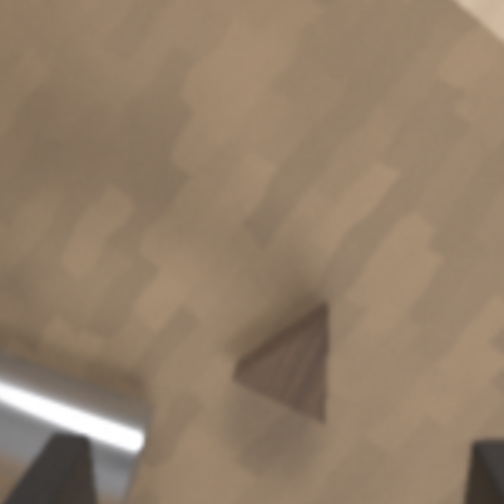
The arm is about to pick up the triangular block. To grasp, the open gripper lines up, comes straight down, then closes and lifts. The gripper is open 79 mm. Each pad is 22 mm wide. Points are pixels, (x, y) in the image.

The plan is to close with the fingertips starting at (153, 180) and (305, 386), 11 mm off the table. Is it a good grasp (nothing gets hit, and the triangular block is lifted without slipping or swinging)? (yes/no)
no
